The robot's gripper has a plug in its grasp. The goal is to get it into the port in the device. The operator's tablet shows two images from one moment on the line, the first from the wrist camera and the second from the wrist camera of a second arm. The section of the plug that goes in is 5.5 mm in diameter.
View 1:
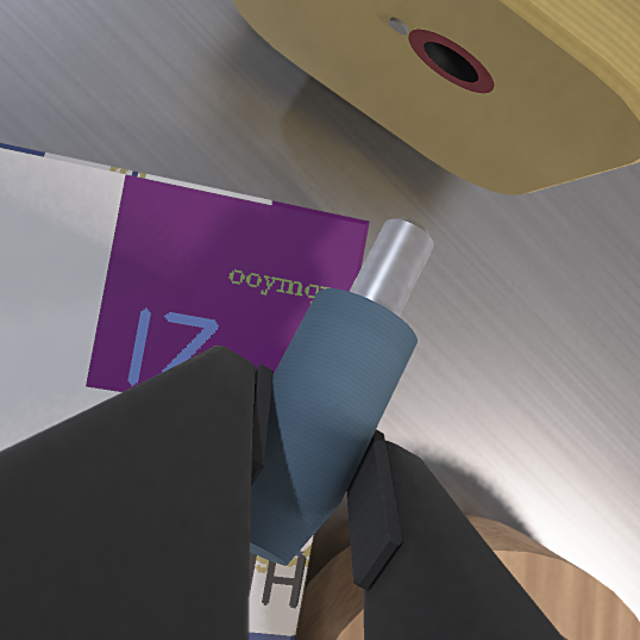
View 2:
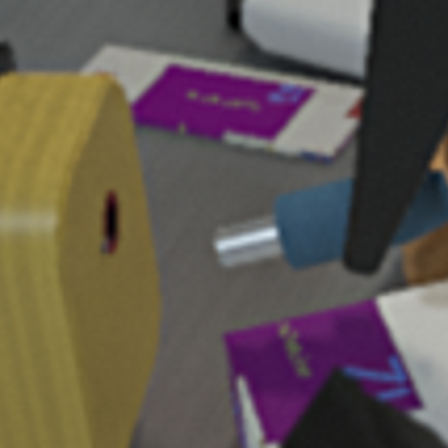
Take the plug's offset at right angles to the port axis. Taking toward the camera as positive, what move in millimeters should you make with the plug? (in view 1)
11 mm
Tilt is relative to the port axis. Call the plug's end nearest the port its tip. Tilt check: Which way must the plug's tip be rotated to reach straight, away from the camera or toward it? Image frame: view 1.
The tip must be rotated 14° toward the camera.
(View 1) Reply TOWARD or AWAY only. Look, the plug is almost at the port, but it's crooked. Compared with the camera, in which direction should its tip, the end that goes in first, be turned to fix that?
TOWARD
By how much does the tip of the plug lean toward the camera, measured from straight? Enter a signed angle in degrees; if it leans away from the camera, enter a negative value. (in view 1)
-14°
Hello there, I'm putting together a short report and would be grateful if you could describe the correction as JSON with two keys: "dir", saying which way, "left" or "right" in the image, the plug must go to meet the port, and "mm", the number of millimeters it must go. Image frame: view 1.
{"dir": "left", "mm": 5}
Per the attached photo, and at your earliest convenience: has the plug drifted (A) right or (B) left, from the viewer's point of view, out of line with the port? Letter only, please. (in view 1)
A
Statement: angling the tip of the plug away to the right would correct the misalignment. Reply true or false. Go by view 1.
true
